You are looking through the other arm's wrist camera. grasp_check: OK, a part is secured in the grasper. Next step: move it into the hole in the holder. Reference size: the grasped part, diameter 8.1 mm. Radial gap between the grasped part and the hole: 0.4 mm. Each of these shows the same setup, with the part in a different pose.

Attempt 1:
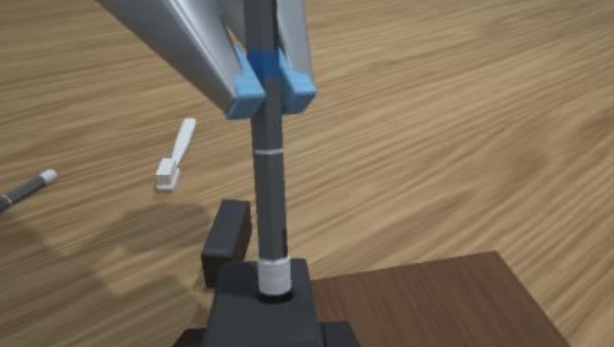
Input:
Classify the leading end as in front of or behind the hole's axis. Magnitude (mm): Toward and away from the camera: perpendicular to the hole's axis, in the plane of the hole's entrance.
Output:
0 mm
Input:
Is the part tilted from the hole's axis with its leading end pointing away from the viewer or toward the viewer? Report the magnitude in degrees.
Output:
0.0 deg

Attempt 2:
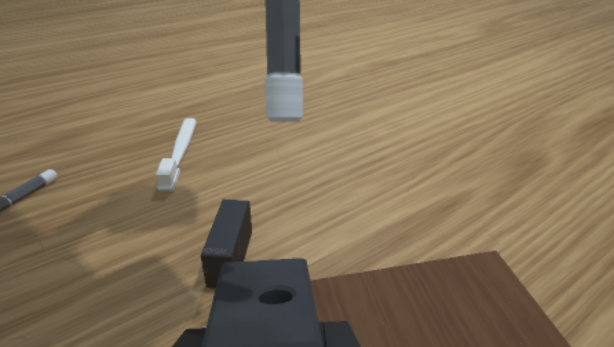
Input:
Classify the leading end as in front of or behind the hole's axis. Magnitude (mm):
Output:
In front, 5 mm
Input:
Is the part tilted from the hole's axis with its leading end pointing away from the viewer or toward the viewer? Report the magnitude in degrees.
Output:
Toward, 5.0 deg

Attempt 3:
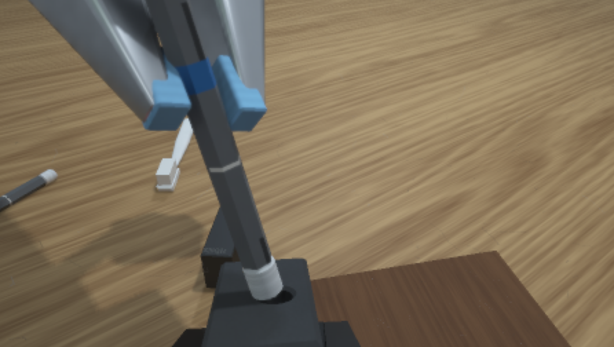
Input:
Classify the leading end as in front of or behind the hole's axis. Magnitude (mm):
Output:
In front, 1 mm
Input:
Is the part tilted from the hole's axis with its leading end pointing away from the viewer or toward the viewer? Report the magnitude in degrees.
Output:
Away, 10.3 deg
